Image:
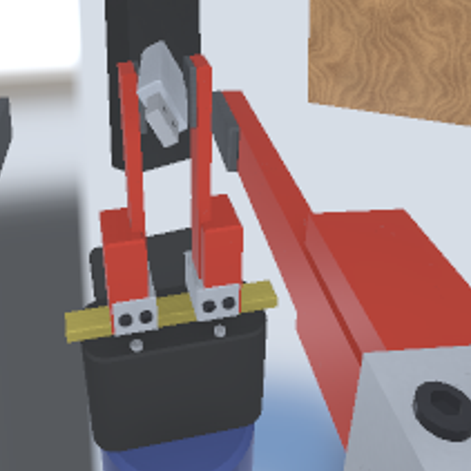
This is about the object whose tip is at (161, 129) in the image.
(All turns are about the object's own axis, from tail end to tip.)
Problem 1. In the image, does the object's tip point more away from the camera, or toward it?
toward

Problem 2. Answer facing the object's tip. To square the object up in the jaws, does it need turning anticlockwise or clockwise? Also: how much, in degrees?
27° clockwise

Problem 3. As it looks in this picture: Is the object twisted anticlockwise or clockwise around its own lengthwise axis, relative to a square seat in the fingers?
anticlockwise

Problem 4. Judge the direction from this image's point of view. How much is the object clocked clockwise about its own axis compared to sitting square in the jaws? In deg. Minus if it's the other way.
-27
